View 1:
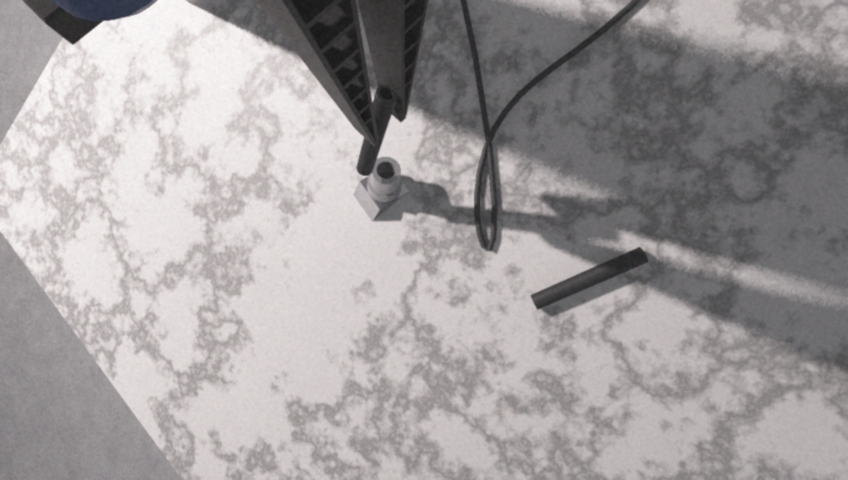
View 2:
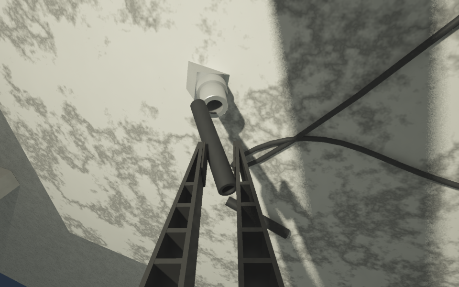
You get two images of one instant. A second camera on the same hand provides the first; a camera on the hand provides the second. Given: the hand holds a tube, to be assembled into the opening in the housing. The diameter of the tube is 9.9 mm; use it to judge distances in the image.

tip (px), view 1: (364, 168)
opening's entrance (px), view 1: (385, 170)
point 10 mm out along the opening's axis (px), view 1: (386, 162)
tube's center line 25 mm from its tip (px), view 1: (371, 145)
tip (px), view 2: (198, 105)
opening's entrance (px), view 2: (214, 107)
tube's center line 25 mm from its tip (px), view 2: (207, 130)
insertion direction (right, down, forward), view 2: [-0.12, -0.66, 0.74]
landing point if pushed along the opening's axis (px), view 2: (197, 99)
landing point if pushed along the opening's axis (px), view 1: (364, 173)
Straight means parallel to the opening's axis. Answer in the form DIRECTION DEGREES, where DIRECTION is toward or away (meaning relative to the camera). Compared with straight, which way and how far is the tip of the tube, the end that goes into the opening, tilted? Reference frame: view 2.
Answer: toward 3
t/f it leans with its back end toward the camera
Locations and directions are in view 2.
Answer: false
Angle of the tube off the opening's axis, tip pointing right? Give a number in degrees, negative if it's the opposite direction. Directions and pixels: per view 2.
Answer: -9
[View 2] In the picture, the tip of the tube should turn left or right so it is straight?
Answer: right
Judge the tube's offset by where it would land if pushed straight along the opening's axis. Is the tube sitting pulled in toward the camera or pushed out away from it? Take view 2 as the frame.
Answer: Pulled in toward the camera, 7 mm.
